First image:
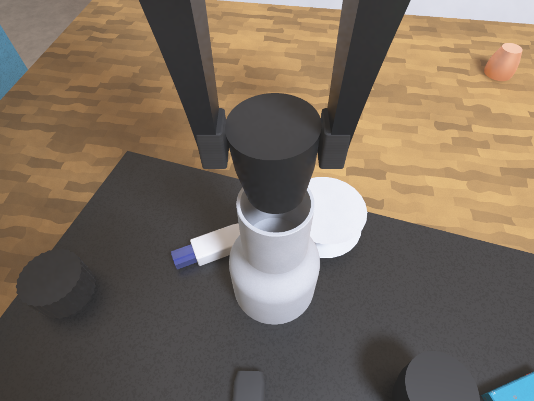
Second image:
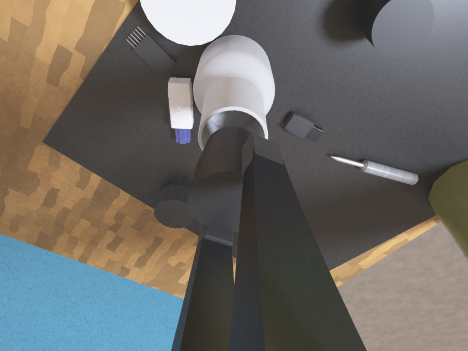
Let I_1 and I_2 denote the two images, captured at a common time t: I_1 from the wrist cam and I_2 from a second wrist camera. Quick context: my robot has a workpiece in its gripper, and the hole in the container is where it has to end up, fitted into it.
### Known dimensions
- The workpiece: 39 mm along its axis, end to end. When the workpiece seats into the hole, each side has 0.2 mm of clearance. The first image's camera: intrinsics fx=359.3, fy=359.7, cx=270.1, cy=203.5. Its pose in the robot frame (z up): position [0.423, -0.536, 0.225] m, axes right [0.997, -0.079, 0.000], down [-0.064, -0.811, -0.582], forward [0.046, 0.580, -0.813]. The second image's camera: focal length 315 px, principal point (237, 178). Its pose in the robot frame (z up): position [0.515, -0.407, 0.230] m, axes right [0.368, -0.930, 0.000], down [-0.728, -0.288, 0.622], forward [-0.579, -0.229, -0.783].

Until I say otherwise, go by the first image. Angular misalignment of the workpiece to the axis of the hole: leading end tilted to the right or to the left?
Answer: Right
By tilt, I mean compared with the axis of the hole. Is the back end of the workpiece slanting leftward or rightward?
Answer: It slants leftward.
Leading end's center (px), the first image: (275, 189)
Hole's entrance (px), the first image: (275, 202)
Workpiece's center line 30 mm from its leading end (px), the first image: (273, 141)
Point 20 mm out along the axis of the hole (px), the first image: (276, 174)
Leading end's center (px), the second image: (232, 149)
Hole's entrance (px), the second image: (233, 139)
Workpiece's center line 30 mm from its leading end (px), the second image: (231, 189)
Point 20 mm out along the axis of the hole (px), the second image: (232, 161)
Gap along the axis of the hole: 9.6 mm
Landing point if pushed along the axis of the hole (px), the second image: (232, 139)
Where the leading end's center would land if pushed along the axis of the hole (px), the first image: (275, 201)
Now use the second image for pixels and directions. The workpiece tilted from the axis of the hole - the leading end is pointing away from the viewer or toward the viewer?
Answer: Toward
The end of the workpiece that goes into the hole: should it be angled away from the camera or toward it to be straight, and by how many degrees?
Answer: Away from the camera, 2.2°
